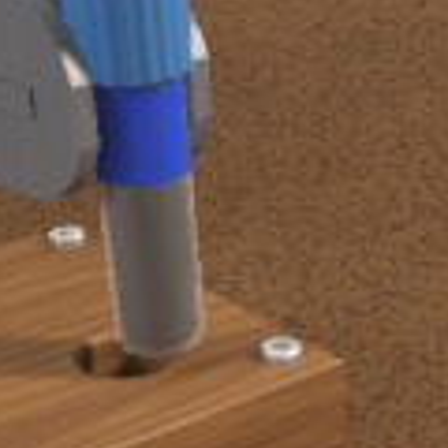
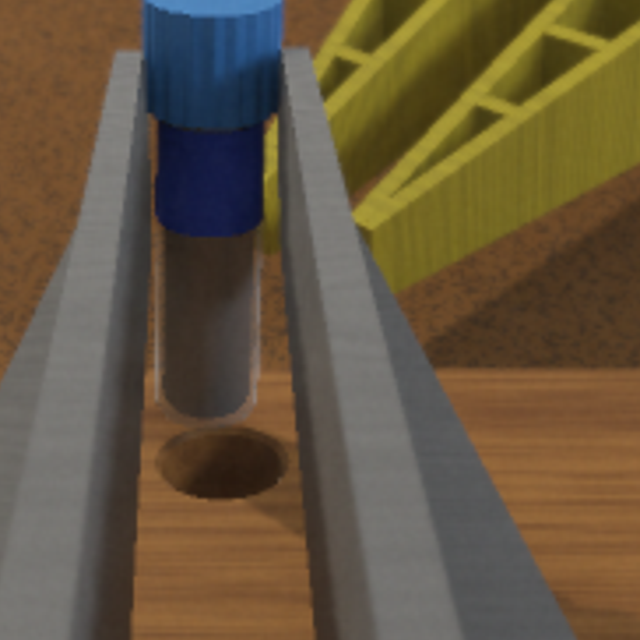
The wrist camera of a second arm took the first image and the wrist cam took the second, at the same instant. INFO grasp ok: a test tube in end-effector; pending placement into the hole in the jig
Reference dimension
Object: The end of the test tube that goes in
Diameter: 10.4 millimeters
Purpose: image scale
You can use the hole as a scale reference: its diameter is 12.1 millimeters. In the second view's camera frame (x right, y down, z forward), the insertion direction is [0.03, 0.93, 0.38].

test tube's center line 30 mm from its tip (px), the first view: (134,89)
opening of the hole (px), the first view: (127,353)
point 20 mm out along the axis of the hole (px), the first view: (112,195)
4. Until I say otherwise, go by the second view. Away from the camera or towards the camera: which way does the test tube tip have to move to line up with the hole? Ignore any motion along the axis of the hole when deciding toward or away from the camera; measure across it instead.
towards
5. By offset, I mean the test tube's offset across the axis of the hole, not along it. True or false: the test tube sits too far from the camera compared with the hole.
True
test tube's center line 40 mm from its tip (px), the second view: (212,28)
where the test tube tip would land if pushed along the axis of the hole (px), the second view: (206,432)
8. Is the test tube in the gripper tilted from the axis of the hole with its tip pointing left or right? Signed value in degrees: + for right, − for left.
-2.0
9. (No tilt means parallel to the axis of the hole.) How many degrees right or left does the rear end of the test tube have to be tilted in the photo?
2.0° left.
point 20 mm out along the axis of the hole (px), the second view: (218,280)
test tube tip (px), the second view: (205,405)
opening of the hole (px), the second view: (221,461)
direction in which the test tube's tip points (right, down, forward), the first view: [0.03, 0.84, 0.55]
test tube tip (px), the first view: (161,339)
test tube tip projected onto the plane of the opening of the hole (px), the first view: (163,364)
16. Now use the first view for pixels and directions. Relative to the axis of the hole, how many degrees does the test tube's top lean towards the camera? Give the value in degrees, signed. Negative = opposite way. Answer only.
1.7
